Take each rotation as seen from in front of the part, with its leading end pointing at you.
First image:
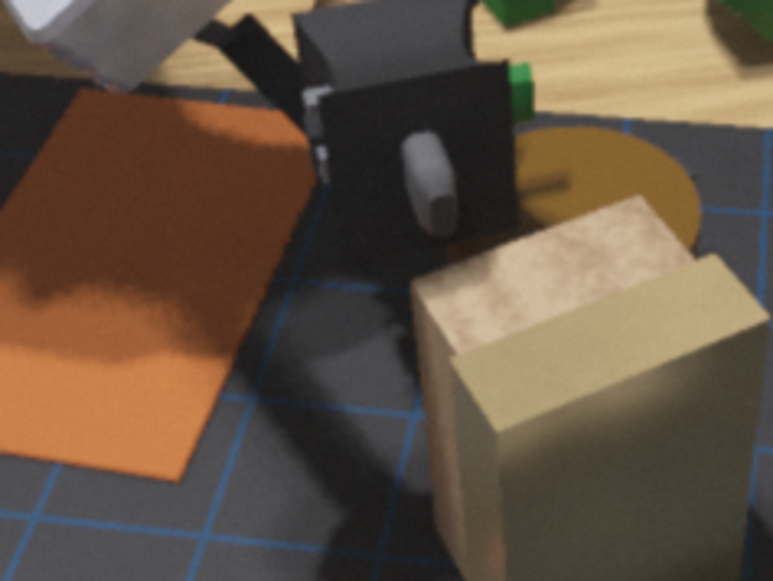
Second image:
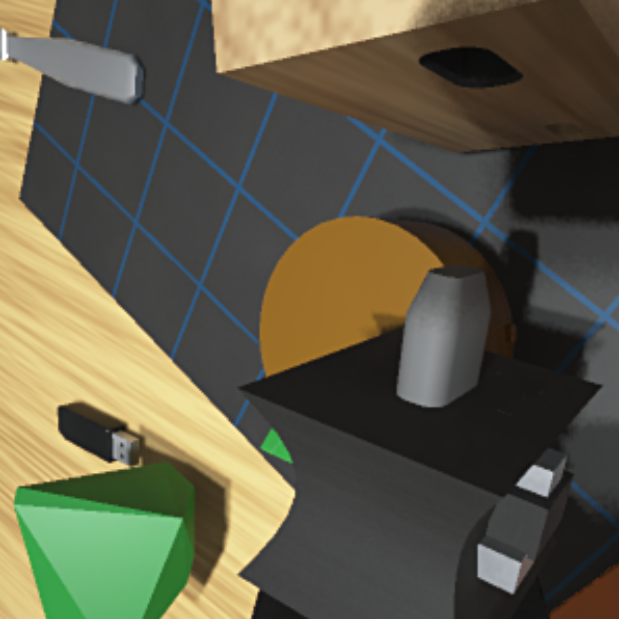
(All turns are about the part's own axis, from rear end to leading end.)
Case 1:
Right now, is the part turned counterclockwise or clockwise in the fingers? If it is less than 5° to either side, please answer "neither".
clockwise
